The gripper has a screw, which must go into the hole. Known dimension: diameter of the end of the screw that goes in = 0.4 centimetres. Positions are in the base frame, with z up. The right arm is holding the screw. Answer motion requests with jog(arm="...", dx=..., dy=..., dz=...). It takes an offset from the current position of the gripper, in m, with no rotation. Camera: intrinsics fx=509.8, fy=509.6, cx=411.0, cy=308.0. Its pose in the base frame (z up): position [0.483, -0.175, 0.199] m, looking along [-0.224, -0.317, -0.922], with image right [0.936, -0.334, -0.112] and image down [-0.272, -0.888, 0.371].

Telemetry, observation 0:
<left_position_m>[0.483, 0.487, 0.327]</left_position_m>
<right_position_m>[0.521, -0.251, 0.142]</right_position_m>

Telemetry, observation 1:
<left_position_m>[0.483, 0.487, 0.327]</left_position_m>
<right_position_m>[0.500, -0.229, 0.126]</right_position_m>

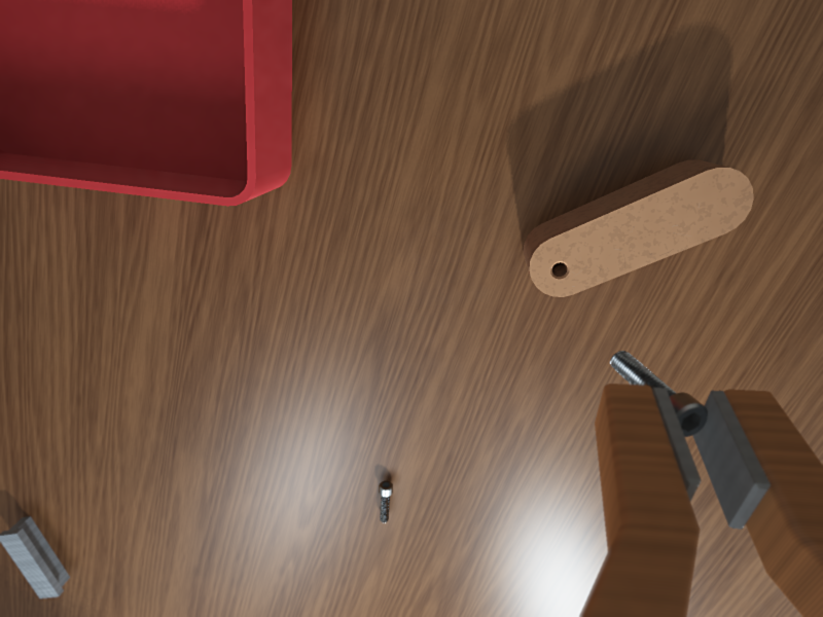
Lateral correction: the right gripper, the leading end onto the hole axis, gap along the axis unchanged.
jog(arm="right", dx=-0.001, dy=-0.004, dz=0.000)
